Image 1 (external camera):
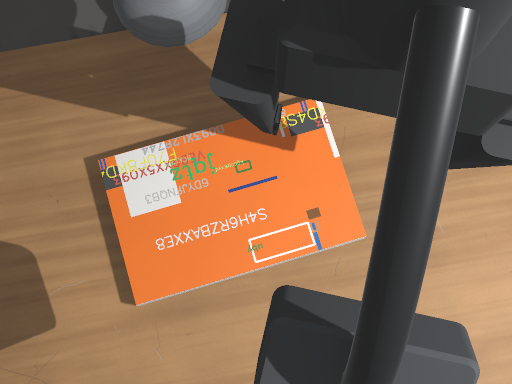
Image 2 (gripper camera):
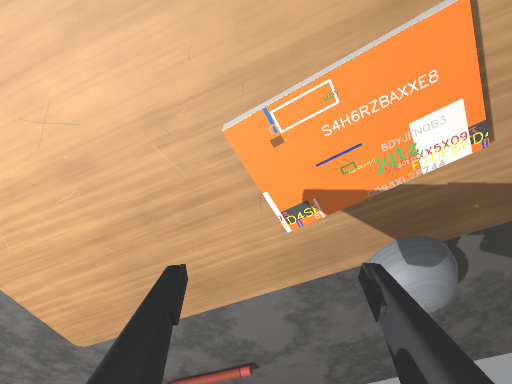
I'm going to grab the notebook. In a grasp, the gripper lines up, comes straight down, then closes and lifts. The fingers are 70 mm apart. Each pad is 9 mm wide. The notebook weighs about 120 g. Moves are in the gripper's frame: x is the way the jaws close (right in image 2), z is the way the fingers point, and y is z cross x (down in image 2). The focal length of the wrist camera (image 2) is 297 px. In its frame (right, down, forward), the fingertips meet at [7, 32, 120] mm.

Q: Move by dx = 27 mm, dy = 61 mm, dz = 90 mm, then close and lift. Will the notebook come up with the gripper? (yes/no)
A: no
